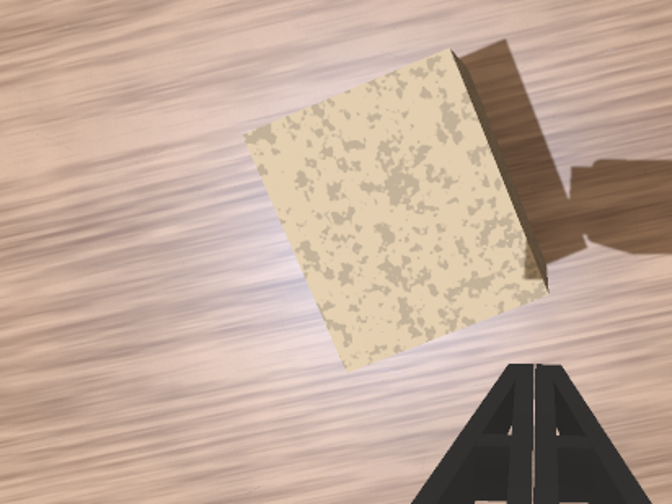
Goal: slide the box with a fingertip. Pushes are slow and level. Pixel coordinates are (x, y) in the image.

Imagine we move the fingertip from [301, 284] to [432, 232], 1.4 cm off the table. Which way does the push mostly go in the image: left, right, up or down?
right

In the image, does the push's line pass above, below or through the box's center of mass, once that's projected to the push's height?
Below it

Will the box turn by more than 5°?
Yes
